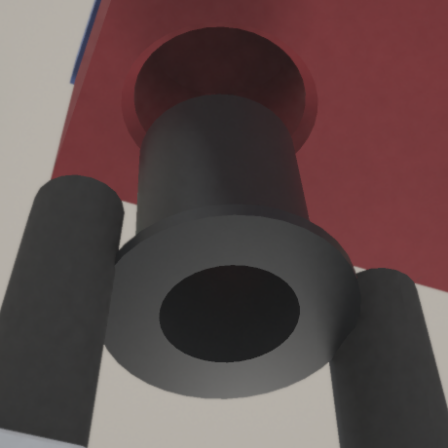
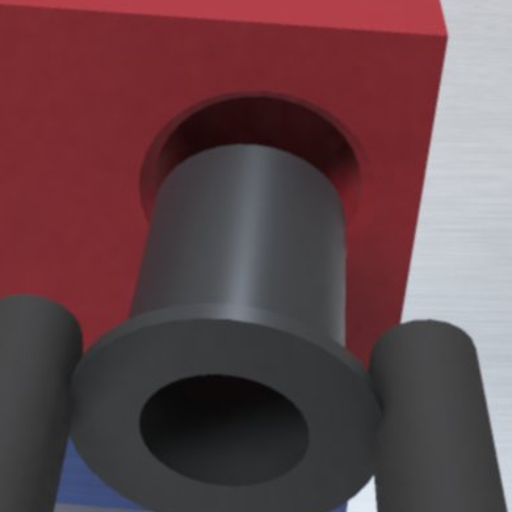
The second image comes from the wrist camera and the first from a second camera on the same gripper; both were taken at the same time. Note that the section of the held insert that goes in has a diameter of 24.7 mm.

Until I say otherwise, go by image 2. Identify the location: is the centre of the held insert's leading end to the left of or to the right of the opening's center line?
Left
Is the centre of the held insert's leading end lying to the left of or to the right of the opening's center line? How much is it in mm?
0.7 mm left
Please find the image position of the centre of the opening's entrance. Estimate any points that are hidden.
(256, 194)
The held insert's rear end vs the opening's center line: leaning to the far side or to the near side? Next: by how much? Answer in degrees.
5° to the far side
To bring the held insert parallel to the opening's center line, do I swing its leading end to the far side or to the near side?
Far side
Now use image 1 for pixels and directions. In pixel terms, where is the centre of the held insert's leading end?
(217, 161)
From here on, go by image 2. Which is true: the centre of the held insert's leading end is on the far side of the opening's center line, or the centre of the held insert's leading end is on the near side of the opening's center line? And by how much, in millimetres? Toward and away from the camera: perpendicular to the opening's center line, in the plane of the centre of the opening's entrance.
2.7 mm to the near side
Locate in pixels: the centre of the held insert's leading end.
(249, 221)
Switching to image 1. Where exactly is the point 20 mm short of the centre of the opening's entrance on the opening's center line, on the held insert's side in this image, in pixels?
(219, 189)
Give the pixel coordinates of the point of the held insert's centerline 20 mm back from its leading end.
(224, 245)
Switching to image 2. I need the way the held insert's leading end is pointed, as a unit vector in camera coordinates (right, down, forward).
[0.10, -0.58, 0.81]
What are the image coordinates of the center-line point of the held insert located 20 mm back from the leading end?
(235, 337)
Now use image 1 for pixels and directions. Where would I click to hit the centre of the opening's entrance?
(219, 108)
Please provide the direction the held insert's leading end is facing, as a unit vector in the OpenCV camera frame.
[-0.07, -0.62, 0.78]
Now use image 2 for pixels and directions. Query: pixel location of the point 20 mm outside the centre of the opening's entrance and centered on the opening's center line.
(250, 287)
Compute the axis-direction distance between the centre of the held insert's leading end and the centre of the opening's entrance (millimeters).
10.2
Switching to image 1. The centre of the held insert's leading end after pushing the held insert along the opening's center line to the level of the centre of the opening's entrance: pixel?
(218, 122)
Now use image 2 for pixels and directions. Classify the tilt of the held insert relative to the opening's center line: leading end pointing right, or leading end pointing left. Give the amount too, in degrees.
2° right
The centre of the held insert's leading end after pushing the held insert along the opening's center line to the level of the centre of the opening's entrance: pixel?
(252, 177)
